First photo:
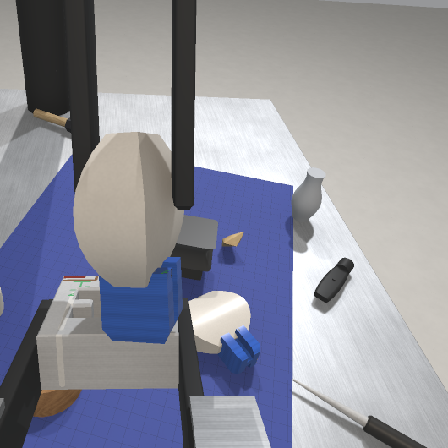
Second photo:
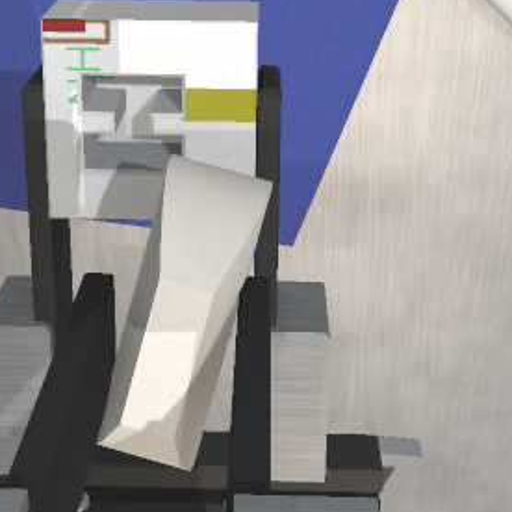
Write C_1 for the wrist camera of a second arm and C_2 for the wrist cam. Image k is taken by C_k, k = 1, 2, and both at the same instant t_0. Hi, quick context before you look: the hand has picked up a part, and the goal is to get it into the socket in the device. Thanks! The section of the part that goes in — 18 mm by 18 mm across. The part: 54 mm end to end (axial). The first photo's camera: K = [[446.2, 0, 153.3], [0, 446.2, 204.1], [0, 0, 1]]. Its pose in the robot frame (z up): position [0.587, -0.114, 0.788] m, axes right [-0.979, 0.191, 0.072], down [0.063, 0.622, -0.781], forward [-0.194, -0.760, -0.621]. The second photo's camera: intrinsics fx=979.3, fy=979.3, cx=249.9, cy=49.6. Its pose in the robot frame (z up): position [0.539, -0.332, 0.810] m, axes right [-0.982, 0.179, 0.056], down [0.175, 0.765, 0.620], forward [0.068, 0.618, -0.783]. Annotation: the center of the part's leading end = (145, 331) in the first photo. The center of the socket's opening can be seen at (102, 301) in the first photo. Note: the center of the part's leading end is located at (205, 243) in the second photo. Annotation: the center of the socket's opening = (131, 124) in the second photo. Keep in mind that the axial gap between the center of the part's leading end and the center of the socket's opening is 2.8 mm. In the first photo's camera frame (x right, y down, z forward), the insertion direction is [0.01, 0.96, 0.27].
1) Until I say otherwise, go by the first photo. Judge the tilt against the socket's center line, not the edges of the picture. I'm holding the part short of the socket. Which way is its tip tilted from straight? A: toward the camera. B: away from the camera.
A
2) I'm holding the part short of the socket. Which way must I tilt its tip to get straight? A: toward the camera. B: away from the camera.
B
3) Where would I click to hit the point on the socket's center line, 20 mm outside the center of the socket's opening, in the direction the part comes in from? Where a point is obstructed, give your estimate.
(100, 244)
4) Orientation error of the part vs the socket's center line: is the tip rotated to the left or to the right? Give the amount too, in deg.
Right, 1.4°
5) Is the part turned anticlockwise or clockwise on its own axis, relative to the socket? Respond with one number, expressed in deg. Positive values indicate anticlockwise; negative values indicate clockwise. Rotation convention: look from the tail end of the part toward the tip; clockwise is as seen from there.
-14.3
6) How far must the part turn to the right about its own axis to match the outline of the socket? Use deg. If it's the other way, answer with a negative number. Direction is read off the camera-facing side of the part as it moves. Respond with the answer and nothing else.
+14.3
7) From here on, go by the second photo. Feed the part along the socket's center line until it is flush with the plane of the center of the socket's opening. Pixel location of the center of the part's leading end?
(206, 237)
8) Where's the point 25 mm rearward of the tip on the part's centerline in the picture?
(190, 288)
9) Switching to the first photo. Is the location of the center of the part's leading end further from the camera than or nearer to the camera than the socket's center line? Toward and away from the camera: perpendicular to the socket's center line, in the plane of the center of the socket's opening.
Nearer
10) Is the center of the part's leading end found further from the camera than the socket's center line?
No
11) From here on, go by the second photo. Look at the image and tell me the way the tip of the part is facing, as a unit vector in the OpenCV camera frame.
[0.06, -0.10, 0.99]
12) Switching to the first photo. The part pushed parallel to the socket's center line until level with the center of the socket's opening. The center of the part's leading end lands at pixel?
(145, 340)
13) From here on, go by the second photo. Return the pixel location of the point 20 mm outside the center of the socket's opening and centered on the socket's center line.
(116, 164)
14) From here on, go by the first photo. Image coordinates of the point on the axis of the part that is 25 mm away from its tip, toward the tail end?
(140, 242)
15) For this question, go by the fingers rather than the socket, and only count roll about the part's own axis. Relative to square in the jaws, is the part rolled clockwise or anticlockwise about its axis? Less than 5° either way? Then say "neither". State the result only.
Clockwise
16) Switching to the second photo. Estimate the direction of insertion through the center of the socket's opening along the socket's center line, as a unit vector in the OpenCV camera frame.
[0.02, -0.26, 0.96]
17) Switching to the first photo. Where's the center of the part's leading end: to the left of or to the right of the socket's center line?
Right
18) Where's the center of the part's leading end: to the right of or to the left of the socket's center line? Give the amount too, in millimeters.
Right, 12 mm
